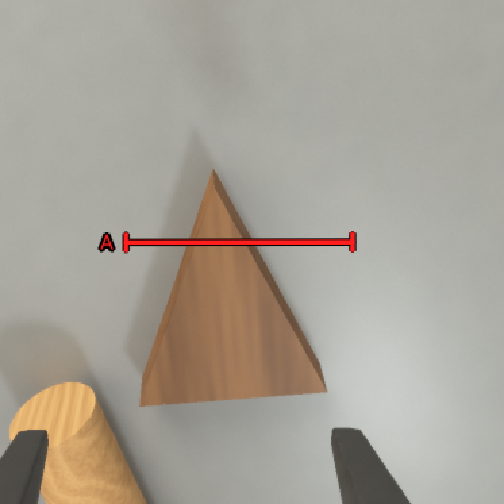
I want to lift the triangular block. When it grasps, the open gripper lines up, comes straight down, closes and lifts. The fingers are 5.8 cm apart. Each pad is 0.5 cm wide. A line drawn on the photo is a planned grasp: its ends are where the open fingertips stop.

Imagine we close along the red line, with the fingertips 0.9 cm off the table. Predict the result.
It's held firmly, and lifts cleanly.
